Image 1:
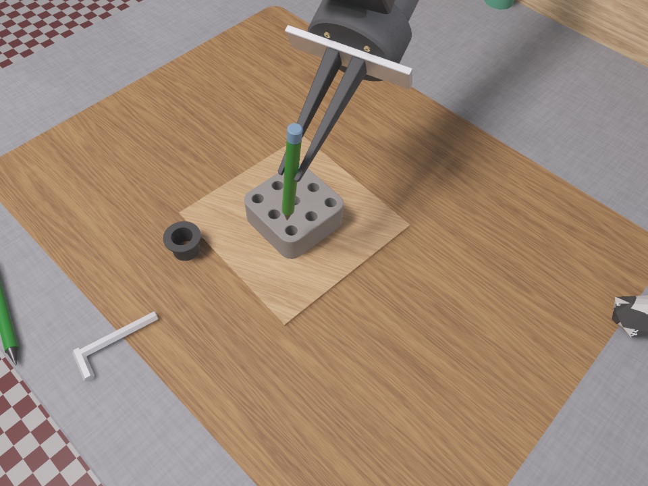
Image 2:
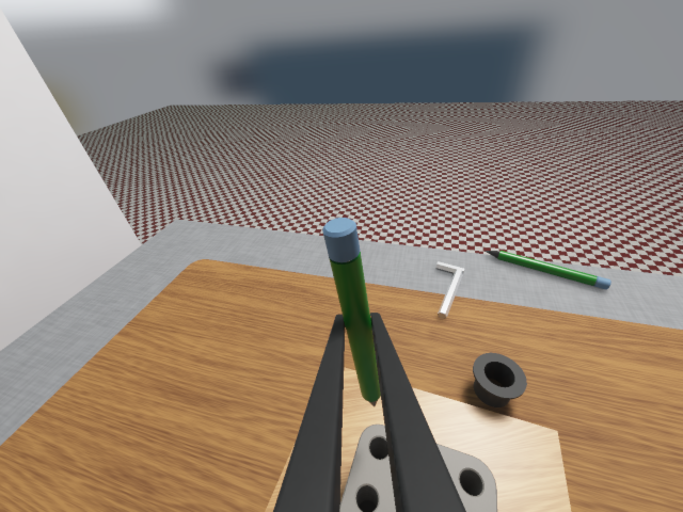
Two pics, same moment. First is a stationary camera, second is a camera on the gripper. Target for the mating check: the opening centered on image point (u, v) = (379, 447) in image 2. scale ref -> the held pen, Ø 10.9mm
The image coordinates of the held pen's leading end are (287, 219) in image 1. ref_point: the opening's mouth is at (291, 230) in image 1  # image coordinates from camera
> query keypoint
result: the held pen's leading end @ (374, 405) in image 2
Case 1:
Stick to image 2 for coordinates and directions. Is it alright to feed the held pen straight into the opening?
No. Swing the held pen's top 5° to the right, pivoting on its lower end. Move the held pen 3 mm to the right and 10 mm nearer to the camera. Then slide it straight in.
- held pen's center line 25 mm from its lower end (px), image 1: (288, 204)
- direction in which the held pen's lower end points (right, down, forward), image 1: [-0.11, 0.50, 0.86]
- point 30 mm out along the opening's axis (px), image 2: (379, 425)
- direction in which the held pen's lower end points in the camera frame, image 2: [0.16, 0.78, 0.60]
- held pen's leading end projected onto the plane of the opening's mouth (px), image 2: (374, 429)
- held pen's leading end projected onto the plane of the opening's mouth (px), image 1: (288, 238)
